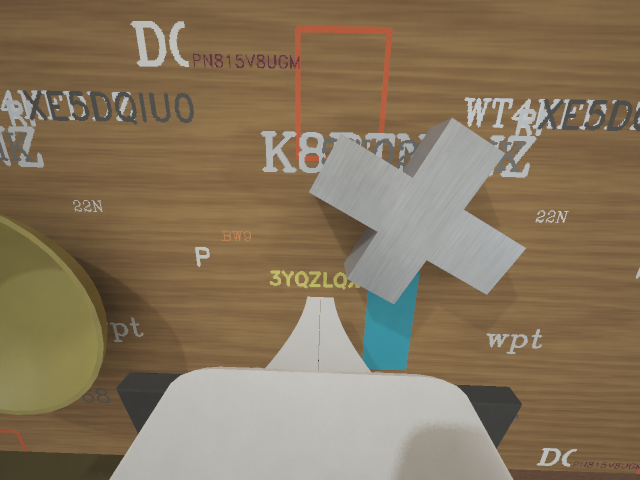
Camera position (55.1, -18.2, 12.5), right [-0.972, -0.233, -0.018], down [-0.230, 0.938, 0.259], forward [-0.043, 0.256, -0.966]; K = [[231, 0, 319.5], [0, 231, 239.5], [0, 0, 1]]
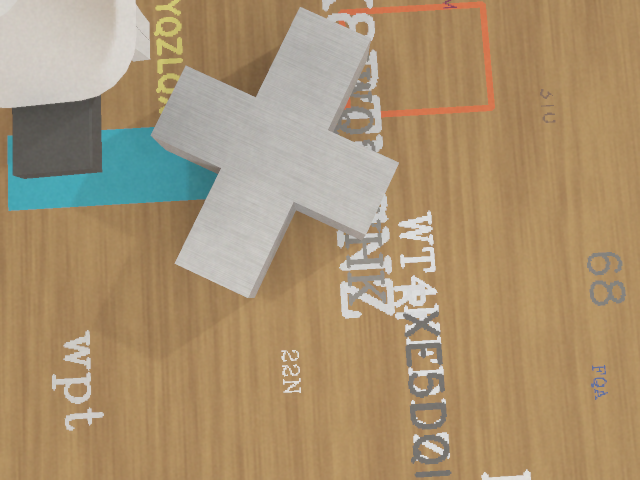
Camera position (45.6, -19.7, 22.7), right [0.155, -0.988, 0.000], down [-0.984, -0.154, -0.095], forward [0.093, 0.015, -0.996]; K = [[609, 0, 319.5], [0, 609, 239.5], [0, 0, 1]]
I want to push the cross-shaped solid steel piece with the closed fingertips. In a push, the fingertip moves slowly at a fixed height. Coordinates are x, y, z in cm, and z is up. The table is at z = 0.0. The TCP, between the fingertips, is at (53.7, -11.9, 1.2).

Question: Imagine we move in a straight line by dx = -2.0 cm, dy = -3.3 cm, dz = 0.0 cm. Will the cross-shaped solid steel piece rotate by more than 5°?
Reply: No
